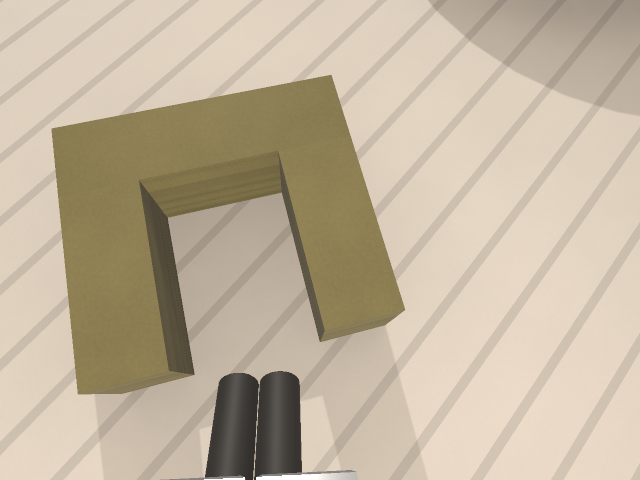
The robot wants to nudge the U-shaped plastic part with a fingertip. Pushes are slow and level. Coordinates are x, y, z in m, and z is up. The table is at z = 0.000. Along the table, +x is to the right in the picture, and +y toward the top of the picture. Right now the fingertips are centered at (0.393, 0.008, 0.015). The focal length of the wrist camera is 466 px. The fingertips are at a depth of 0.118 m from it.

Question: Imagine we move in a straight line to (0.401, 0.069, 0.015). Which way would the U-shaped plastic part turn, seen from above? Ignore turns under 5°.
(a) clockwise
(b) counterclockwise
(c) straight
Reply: b

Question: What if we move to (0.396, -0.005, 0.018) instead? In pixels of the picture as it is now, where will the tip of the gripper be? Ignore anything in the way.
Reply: (272, 440)

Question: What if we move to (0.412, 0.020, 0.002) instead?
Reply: (332, 339)
